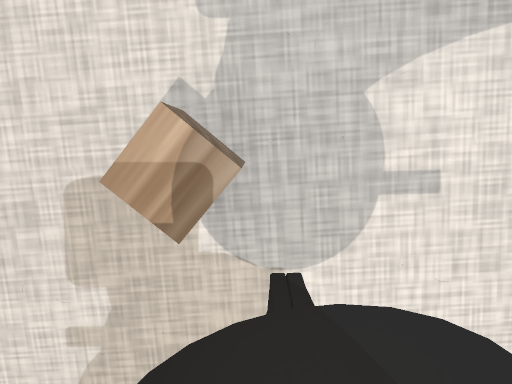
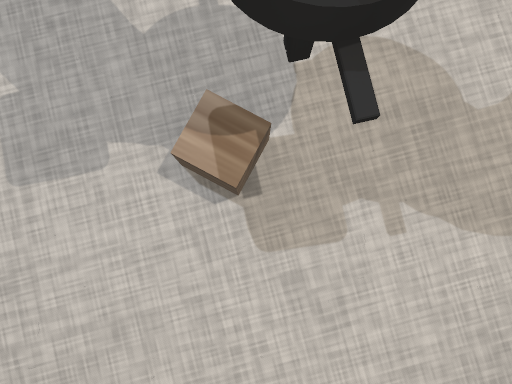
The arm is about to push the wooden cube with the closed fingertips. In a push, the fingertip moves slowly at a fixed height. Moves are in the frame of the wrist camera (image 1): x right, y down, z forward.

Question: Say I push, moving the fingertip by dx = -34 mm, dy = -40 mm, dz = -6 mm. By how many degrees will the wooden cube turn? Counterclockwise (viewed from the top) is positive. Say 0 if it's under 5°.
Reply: 0

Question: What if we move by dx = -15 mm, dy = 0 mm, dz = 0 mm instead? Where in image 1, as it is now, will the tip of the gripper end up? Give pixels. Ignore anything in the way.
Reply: (250, 285)

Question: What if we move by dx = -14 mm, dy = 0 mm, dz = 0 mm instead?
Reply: (254, 285)
